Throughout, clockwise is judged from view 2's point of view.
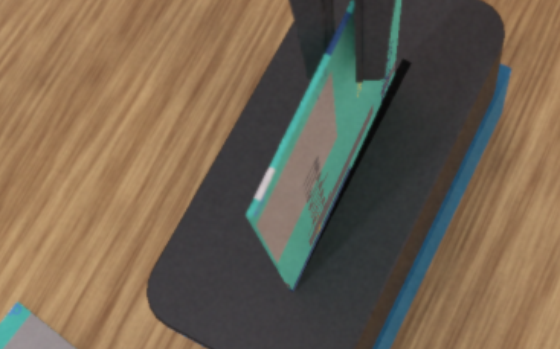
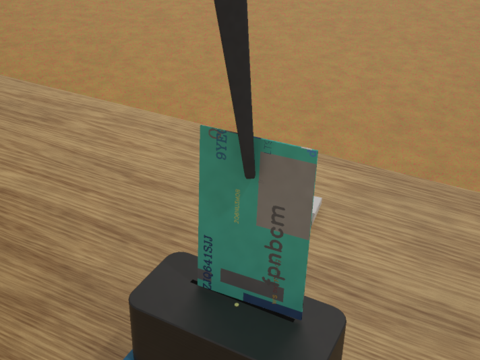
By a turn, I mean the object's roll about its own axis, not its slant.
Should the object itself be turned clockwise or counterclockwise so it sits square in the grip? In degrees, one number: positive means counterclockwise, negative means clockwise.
24
